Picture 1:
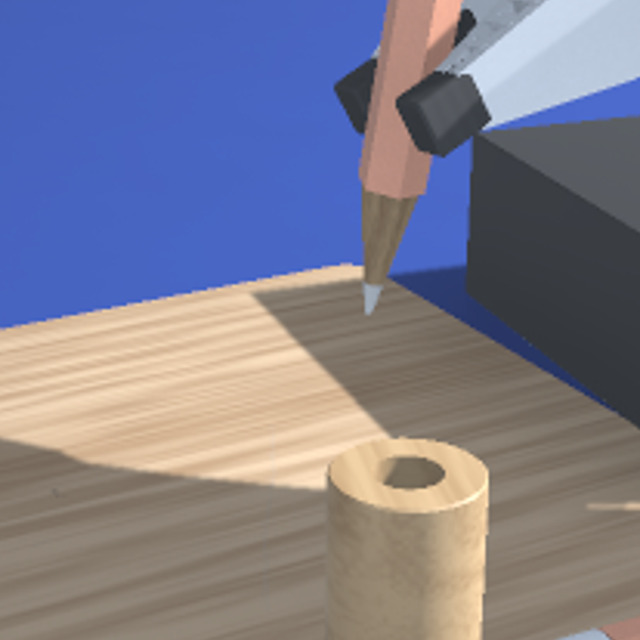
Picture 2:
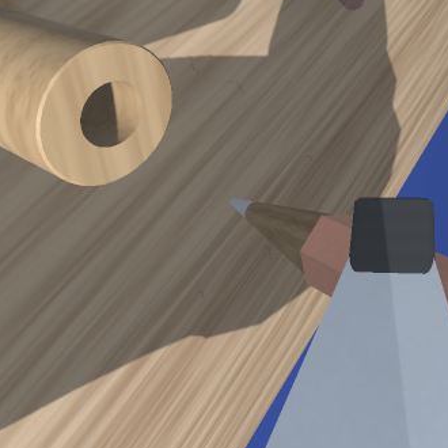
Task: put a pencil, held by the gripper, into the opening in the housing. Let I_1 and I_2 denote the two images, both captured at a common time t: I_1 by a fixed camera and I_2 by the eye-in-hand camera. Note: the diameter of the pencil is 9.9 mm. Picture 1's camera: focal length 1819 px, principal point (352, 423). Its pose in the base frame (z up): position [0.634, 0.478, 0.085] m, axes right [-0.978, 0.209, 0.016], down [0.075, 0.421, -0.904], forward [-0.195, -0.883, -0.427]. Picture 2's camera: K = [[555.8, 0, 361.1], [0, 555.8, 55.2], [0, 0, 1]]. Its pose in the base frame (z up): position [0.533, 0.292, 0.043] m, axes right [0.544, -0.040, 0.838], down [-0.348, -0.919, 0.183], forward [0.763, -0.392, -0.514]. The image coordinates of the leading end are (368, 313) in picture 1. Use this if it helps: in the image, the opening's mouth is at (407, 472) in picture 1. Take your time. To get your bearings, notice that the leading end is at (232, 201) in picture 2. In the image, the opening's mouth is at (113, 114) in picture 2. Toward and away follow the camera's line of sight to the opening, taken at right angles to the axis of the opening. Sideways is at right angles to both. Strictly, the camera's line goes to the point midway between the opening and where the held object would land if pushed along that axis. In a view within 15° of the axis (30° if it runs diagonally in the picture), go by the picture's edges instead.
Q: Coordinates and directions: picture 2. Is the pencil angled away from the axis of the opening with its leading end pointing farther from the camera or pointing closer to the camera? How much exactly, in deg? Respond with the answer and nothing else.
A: 9.1 deg farther
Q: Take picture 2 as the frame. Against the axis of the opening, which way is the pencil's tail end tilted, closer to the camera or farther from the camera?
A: Closer
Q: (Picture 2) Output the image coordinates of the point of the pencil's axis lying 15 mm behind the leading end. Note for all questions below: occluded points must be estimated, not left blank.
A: (299, 234)
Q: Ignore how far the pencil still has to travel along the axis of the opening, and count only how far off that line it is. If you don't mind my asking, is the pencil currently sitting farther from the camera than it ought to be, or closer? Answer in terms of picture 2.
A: farther
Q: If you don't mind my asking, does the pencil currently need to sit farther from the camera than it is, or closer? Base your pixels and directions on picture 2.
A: closer
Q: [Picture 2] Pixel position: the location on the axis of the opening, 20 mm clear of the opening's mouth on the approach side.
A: (200, 148)
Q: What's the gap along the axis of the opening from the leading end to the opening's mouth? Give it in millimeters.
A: 20.4 mm
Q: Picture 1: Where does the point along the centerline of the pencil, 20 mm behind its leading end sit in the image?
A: (391, 185)
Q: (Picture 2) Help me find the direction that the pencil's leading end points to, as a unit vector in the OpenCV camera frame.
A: [-0.76, -0.13, 0.64]
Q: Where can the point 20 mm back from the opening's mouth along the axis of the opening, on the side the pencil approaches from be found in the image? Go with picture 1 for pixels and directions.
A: (411, 344)
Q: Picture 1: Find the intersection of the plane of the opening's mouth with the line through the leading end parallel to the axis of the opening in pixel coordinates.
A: (365, 440)
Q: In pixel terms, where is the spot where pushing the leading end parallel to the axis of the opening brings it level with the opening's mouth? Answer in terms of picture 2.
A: (146, 163)
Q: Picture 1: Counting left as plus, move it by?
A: -6.3 mm
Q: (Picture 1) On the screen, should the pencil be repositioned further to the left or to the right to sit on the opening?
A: It should be repositioned further to the right.
